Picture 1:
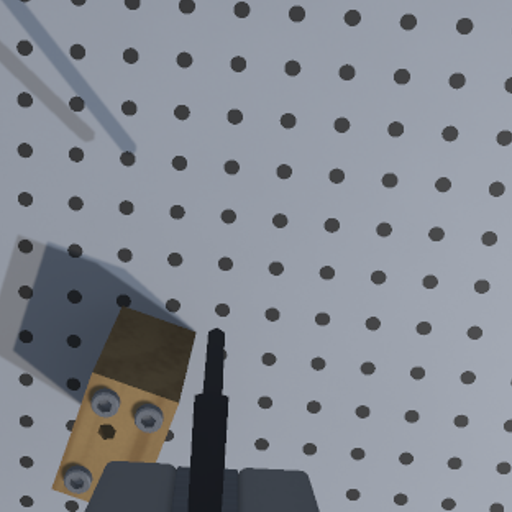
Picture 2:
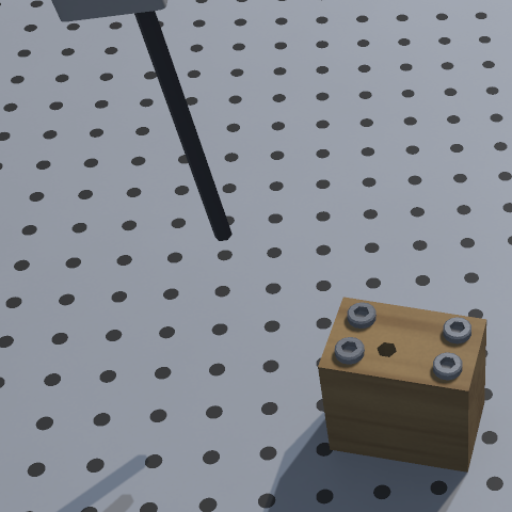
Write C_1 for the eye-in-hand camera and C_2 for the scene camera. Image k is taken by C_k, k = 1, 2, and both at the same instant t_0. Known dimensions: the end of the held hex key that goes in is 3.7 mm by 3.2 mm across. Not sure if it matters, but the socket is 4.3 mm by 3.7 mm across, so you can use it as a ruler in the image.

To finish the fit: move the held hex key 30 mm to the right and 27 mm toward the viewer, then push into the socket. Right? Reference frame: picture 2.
No. Swing the held hex key's tail end 6 degrees to the right and 4 degrees toward the viewer, pivoting on its tip. Turn it 16 degrees clockwise, as seen from its tail end. Then make that move, and slide it straight in.
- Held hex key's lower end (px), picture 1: (216, 336)
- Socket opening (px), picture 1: (106, 431)
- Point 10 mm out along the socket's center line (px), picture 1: (95, 461)
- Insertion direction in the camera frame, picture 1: [0.06, -0.25, 0.97]
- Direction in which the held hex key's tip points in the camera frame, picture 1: [-0.01, -0.14, 0.99]
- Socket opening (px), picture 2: (386, 349)
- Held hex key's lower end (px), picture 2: (223, 236)
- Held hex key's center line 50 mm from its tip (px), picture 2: (152, 34)
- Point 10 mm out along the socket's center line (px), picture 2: (384, 319)
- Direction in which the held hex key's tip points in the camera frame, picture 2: [0.06, 0.68, 0.73]
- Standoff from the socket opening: 12 mm
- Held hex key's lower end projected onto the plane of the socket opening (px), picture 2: (232, 275)
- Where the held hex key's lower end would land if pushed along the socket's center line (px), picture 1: (222, 305)
